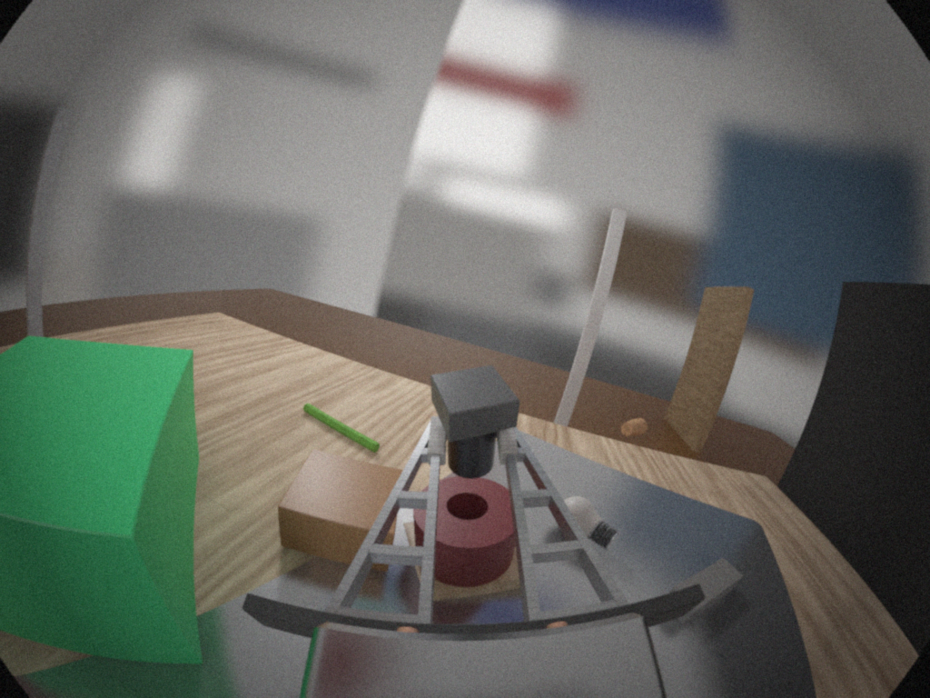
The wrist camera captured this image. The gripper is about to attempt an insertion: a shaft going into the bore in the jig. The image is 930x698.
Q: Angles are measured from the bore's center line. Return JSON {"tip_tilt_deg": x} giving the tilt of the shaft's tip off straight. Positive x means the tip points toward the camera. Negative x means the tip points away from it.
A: {"tip_tilt_deg": -12}

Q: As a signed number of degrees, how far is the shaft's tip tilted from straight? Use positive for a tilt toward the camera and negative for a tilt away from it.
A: -12°

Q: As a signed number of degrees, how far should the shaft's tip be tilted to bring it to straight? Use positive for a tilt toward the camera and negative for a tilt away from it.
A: +12°

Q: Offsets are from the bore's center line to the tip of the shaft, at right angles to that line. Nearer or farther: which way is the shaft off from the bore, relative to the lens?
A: Nearer
